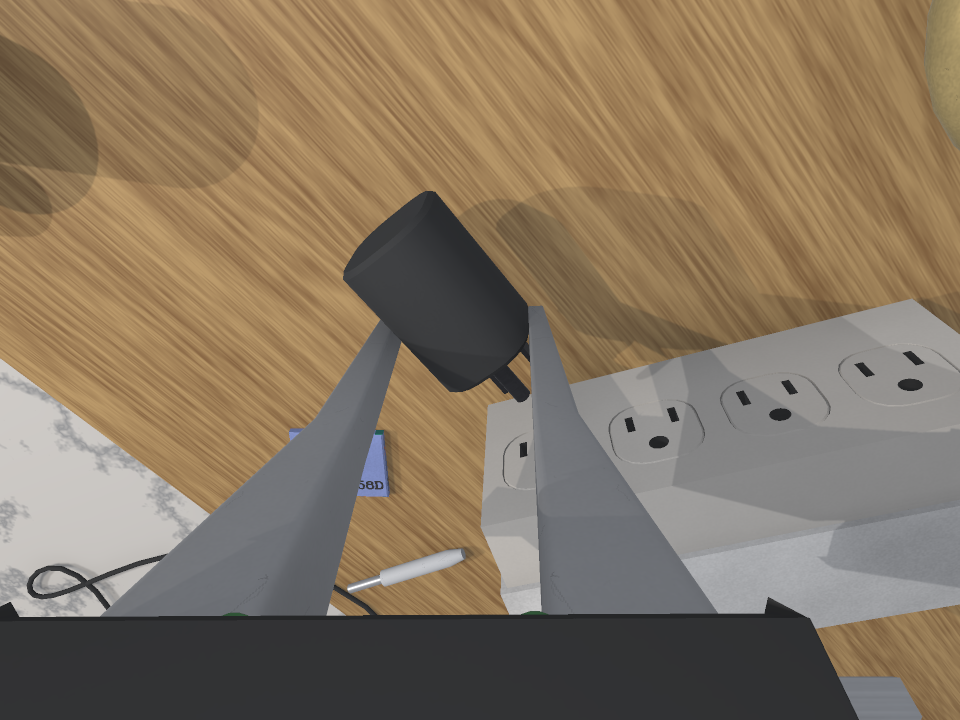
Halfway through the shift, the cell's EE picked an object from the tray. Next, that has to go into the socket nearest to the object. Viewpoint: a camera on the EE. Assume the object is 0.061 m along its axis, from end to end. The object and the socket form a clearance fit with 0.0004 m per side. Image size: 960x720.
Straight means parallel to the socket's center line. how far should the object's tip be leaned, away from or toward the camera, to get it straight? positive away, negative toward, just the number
+3°

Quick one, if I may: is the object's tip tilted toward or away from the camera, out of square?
Toward

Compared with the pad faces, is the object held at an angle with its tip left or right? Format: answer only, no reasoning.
Right

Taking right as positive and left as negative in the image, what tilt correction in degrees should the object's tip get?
-20°

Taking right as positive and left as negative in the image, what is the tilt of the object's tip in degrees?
20°

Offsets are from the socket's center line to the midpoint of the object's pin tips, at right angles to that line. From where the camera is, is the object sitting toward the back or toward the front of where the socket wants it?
back

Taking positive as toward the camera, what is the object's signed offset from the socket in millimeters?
-10.3 mm
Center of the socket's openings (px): (544, 455)
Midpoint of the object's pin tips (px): (524, 386)
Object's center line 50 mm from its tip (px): (413, 261)
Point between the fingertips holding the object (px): (465, 319)
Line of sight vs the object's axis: 64°
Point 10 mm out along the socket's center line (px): (535, 429)
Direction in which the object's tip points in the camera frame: [0.62, 0.70, 0.36]
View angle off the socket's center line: 53°

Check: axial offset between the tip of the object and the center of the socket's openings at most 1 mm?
No
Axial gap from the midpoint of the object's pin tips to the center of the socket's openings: 18.5 mm
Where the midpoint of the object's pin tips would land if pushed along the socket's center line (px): (540, 435)
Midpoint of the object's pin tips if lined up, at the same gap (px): (526, 405)
